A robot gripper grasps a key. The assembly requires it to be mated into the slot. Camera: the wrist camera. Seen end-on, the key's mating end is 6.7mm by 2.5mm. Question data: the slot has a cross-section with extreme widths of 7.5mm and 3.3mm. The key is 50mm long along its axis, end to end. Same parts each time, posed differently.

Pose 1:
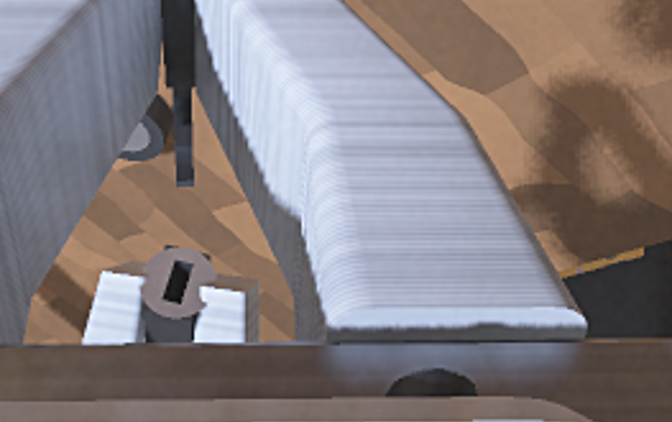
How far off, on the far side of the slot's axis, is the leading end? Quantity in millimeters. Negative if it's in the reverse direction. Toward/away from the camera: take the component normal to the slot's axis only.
-0.4

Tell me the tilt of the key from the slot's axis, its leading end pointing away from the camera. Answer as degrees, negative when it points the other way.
-1.6

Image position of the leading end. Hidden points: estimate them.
(185, 181)

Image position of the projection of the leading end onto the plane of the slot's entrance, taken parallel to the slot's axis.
(186, 283)

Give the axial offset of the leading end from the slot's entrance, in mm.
27.2

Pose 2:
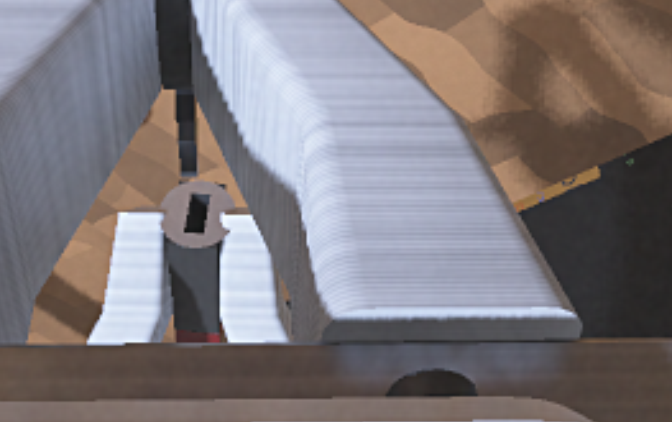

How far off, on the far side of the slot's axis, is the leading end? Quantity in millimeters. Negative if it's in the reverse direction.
-4.5

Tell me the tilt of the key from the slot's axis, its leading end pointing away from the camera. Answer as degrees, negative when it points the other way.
0.0

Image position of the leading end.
(189, 172)

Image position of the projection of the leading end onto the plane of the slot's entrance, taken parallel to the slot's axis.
(193, 237)

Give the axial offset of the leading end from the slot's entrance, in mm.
17.1

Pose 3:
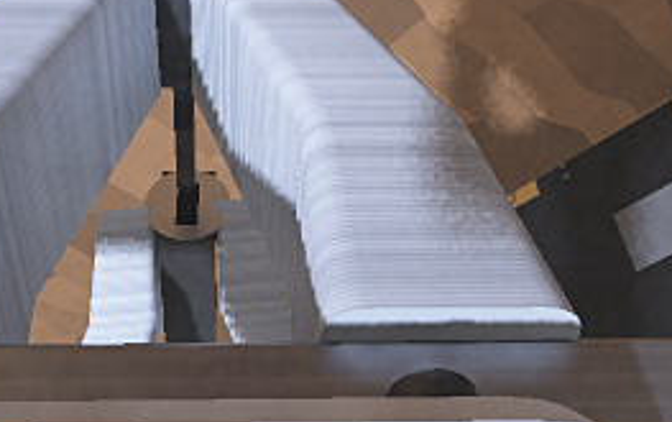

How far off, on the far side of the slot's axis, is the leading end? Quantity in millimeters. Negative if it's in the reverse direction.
0.0

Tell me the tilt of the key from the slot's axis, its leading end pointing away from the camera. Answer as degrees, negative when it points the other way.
0.0

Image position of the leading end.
(186, 186)

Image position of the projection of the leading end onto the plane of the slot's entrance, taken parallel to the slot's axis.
(187, 203)

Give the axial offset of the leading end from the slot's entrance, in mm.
3.9

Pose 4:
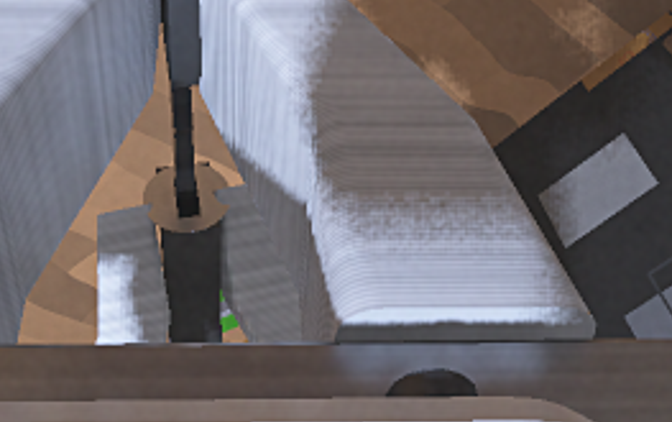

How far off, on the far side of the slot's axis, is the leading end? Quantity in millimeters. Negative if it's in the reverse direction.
0.0

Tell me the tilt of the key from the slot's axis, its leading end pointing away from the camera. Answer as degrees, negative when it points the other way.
0.0

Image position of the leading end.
(185, 192)

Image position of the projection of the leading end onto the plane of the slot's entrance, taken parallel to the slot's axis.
(185, 196)

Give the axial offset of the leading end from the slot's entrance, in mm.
0.8

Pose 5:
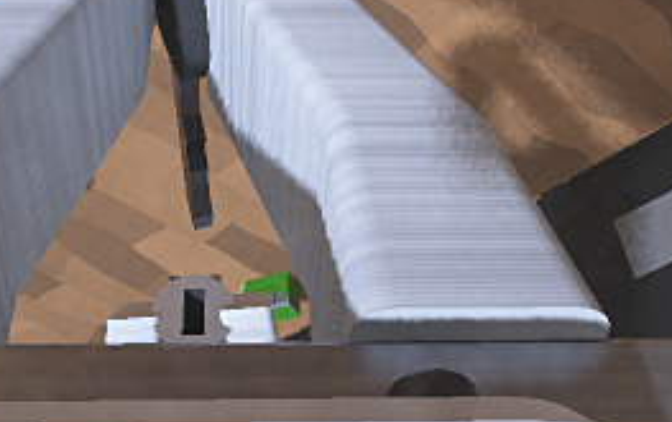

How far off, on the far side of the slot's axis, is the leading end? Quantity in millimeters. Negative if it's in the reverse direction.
-0.2

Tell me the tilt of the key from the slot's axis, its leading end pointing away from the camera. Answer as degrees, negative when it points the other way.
-13.3

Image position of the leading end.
(202, 222)

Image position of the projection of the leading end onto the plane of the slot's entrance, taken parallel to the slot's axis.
(204, 312)

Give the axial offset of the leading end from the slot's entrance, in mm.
21.9

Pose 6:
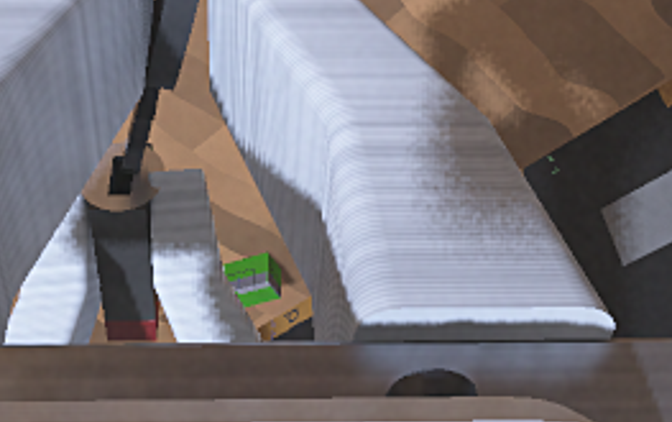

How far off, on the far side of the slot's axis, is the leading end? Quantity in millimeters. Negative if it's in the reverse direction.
+0.4

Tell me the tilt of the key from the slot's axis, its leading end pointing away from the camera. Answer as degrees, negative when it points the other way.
+6.2

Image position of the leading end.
(130, 168)

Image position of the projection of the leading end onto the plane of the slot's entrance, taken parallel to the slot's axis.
(130, 171)

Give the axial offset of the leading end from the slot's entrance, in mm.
0.8

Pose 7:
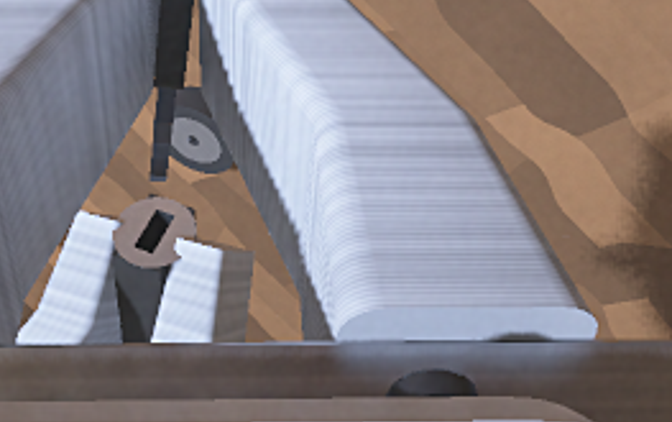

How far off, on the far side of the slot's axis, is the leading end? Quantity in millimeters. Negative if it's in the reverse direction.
+1.1

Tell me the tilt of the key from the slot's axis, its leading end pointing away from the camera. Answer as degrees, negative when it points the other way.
+3.5

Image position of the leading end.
(158, 175)

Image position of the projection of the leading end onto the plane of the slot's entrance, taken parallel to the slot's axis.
(161, 224)

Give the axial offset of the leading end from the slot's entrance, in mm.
11.2

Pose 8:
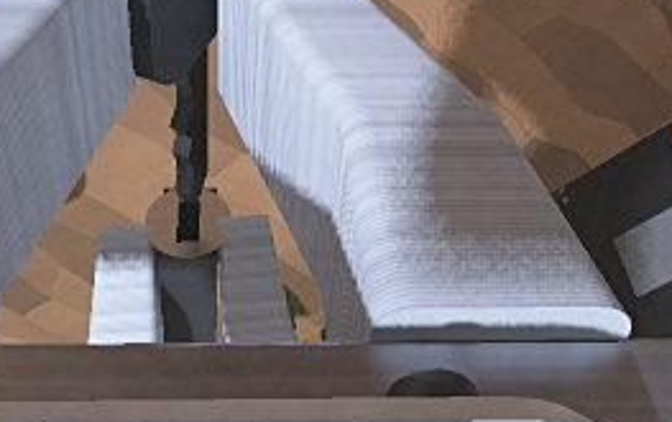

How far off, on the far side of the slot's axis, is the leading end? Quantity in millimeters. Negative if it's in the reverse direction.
-0.1

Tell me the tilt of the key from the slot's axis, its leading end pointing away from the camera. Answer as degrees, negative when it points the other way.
-1.5

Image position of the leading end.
(190, 196)

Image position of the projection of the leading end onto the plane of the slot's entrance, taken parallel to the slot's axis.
(191, 221)

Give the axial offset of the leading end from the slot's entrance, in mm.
5.5
